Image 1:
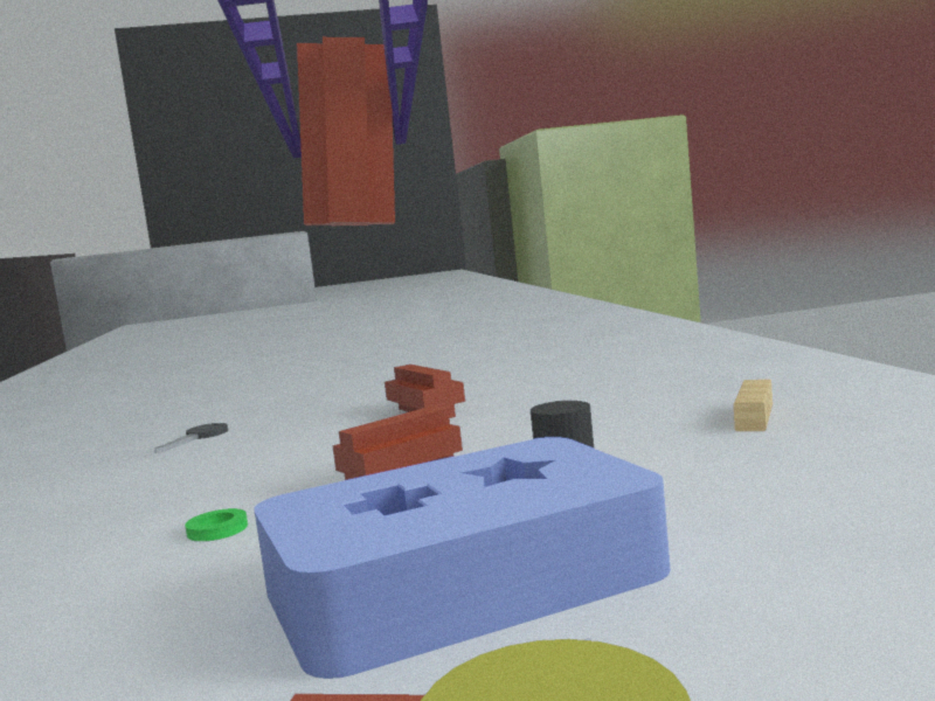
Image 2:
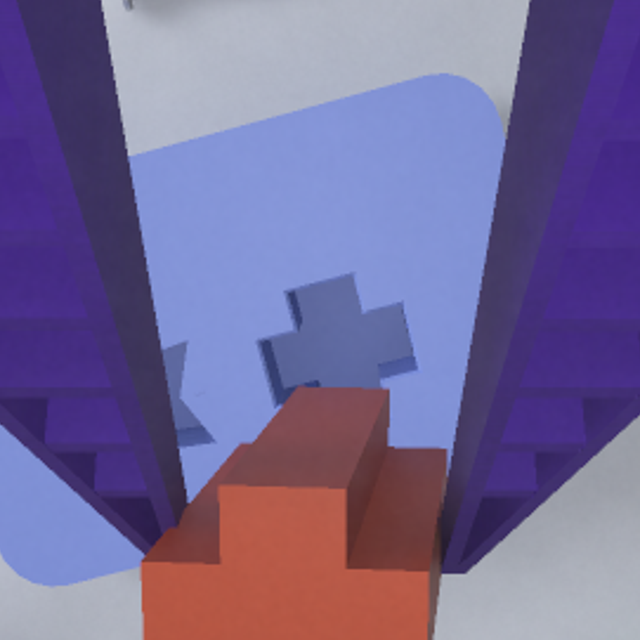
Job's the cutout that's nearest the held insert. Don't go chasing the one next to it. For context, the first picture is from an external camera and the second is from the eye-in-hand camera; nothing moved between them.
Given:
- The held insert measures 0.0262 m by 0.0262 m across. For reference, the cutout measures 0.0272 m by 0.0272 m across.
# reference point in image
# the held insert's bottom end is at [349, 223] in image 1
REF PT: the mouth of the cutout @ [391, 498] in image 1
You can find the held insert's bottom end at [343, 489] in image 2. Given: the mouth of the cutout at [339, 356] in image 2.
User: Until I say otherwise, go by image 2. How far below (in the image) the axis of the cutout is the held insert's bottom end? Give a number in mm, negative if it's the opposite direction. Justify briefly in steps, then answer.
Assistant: Tip at [343, 489], cutout at [339, 356]
Gap along the axis ≈ 83.3 mm
Pushed straight in, it lands at [347, 391]
Its miss has a component of 35.6 px toward the bottom of the picture
Scale that way ≈ 5.36 px/mm
Offset = 35.6 / 5.36 = 6.6 mm
Answer: 6.6

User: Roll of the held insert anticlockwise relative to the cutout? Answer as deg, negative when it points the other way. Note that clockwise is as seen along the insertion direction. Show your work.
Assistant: Across its tip, its midline runs from [241, 486] to [447, 492]
Matched to the cutout, that would run from [245, 512] to [444, 466]
So it's rolled about 15° clockwise
Answer: -15

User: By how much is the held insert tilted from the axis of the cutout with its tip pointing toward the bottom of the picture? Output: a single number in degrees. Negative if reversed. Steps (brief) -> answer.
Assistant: Tip at [343, 489]
50 mm back along its center line: [284, 624]
If it were straight, that would be at [338, 610]
The difference has a component of 15.6 px toward the bottom of the picture
At about 10.5 px/mm, that's 15.6 / 10.5 = 1.5 mm
Its tail end leans asin(1.5 / 50) = 2° that way, so its tip points toward the top of the picture
Answer: -2

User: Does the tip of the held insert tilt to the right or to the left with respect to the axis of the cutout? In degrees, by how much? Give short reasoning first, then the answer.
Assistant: Tip at [343, 489]
50 mm back along its center line: [284, 624]
If it were straight, that would be at [338, 610]
The difference has a component of 53.9 px to the left
At about 10.99 px/mm, that's 53.9 / 10.99 = 4.9 mm
Its tail end leans asin(4.9 / 50) = 6° that way, so its tip points to the right
Answer: 6° right
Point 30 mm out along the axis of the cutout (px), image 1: [378, 402]
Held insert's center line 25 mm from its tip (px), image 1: [347, 137]
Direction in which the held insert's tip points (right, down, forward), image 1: [0.02, 0.99, 0.11]
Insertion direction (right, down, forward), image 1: [0.11, 0.98, 0.15]
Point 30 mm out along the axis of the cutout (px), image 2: [336, 378]
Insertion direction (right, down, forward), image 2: [0.01, -0.23, 0.97]
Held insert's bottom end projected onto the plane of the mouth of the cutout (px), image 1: [385, 492]
